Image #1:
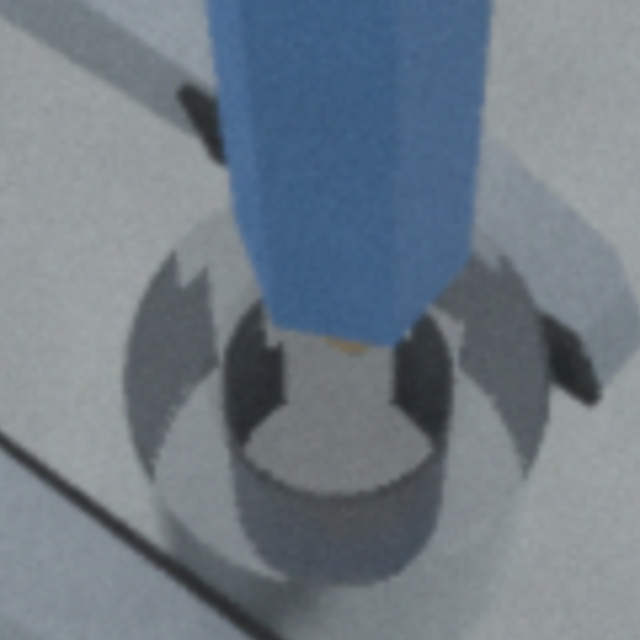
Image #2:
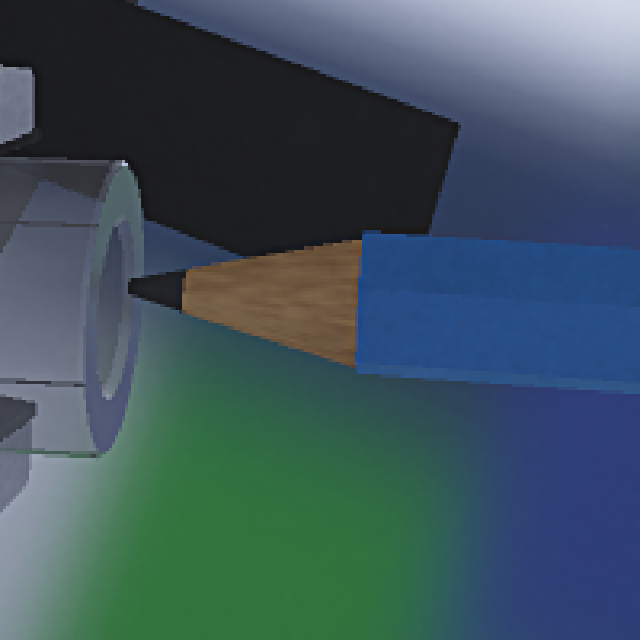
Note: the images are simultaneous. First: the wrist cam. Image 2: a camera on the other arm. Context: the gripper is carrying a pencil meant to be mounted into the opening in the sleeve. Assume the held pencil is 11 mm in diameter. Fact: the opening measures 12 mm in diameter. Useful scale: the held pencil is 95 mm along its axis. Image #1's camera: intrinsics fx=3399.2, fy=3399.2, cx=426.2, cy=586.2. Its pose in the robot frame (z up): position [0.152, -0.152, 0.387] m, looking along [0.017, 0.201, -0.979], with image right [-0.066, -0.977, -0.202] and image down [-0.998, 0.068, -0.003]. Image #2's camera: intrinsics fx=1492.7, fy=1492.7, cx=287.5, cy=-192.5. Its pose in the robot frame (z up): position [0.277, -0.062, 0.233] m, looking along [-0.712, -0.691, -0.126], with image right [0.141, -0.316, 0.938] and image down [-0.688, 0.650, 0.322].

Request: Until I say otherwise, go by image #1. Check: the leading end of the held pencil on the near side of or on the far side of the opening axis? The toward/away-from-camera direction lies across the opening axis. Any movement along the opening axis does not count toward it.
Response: Far side

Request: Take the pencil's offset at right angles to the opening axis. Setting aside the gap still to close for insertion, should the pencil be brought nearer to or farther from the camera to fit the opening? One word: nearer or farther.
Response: nearer

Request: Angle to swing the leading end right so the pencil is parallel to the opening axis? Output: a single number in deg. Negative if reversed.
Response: -1

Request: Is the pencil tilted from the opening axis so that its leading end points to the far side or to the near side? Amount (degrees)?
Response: Far side, 1°
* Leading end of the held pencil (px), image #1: (354, 345)
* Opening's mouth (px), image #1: (337, 376)
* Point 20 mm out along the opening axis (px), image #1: (336, 252)
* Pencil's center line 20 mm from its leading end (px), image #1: (351, 225)
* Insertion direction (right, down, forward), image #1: [-0.02, 0.22, 0.97]
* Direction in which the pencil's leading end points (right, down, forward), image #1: [-0.01, 0.20, 0.98]
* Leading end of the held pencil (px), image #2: (129, 286)
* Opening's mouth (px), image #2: (116, 305)
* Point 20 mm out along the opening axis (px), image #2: (373, 318)
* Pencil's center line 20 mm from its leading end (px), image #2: (387, 304)
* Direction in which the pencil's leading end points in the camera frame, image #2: [-0.99, -0.04, 0.10]
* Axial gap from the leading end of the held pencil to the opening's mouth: 1 mm
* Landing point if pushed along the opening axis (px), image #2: (116, 286)
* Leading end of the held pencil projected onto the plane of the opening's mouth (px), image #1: (354, 351)

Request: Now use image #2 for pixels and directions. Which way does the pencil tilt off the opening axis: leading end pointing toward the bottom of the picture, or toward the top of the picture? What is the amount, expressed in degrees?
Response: Up, 1°
